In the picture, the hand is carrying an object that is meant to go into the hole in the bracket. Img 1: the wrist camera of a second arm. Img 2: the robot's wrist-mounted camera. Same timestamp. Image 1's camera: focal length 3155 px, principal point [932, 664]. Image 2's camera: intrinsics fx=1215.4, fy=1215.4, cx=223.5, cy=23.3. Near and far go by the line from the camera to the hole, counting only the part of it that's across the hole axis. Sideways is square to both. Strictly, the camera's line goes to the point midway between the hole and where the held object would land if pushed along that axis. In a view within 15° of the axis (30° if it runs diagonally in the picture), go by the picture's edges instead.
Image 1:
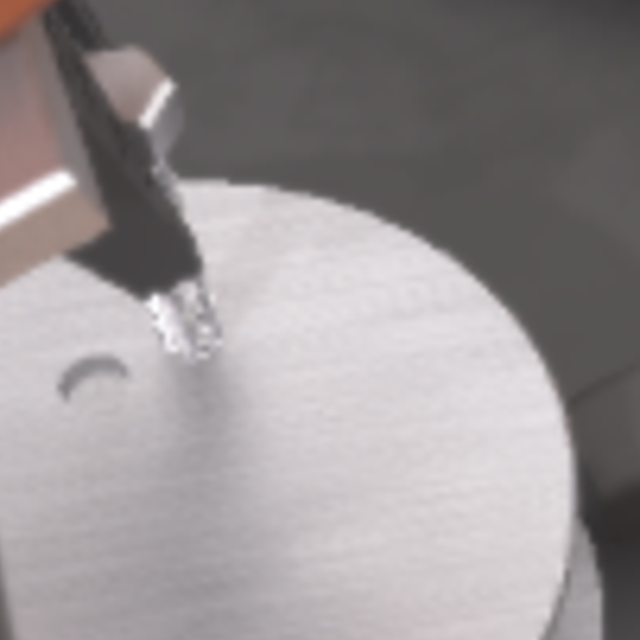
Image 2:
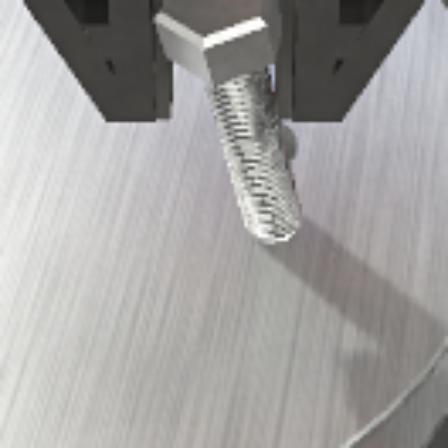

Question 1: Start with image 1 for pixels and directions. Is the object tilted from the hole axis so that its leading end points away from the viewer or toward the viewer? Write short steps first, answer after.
If it were straight, the object would be seen about 43° from end-on
It's seen about 38° from end-on
Its back end leans 43 - 38 = 5° toward the viewer, so its leading end points away from the viewer
So: away
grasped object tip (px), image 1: [191, 337]
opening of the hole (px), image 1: [94, 382]
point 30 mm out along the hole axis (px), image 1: [9, 163]
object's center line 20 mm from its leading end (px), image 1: [149, 207]
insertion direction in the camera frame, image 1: [0.03, 0.57, 0.82]
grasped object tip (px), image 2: [273, 218]
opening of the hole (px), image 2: [266, 145]
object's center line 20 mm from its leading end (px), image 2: [245, 108]
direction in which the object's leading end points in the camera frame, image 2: [0.16, 0.63, 0.76]
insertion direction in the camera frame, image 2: [0.07, 0.64, 0.77]
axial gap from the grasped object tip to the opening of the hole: 1.3 mm
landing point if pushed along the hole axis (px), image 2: [274, 225]
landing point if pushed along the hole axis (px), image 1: [194, 346]

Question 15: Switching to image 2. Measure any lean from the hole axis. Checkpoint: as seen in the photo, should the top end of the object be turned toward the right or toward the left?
right

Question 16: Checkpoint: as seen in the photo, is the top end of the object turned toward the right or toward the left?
left
